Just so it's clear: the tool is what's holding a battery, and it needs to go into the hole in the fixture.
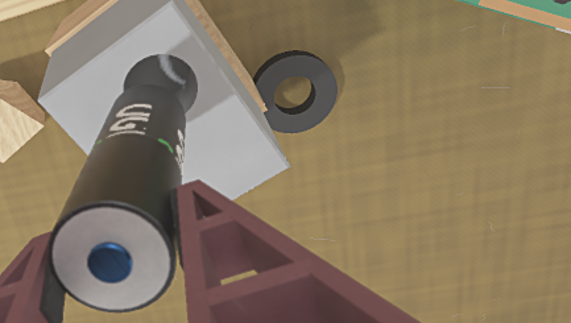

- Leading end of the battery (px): (147, 120)
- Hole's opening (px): (160, 89)
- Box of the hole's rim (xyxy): [123, 54, 197, 123]
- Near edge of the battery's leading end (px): (143, 83)
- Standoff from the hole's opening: 11.2 mm
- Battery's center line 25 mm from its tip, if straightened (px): (152, 168)
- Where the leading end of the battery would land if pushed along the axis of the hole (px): (145, 103)

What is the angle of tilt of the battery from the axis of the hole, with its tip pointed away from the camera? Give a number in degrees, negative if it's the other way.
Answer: 9

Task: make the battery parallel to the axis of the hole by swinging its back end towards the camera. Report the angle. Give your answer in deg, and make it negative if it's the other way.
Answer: -9

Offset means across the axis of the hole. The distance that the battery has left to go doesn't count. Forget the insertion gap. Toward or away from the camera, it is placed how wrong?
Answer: Too far away from the camera

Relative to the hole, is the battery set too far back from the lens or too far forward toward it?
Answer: Too far back from the lens, 3.7 mm.

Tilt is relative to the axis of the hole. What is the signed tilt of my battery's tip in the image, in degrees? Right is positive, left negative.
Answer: 6°
